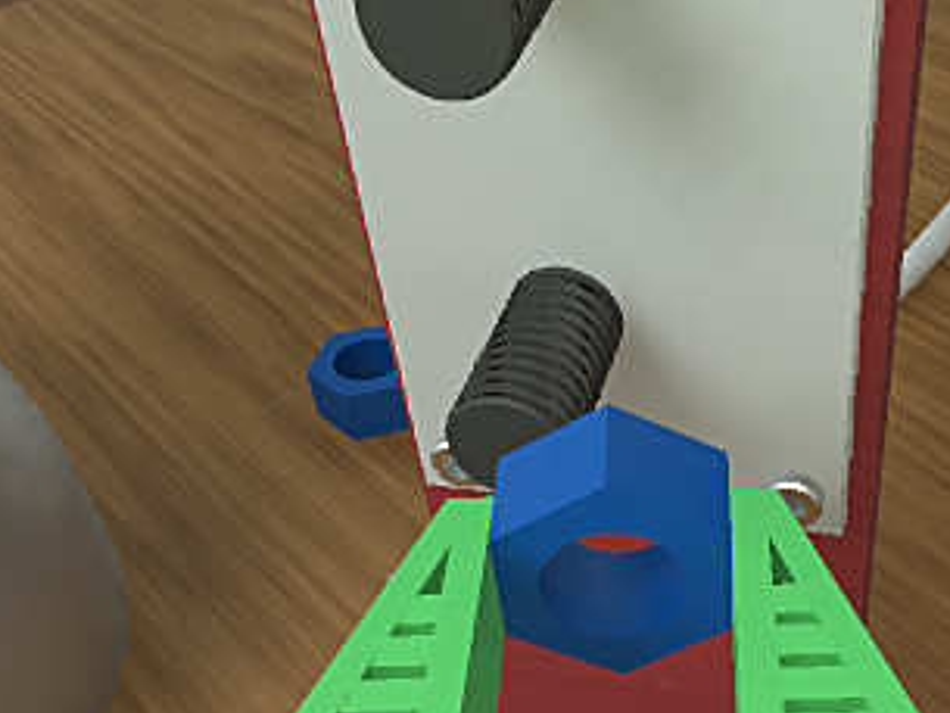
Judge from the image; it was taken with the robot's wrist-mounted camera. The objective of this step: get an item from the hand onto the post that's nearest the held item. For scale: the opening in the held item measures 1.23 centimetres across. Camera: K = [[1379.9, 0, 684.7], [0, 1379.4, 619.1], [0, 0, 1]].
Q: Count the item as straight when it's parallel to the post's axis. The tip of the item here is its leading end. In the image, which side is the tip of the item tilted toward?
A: Left

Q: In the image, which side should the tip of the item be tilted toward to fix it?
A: Right

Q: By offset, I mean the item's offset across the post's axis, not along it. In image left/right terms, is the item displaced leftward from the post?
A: No

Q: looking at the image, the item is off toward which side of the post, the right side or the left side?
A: the right side

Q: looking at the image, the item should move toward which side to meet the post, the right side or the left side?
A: the left side

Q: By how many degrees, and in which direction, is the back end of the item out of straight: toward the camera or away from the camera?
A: 5°, toward the camera
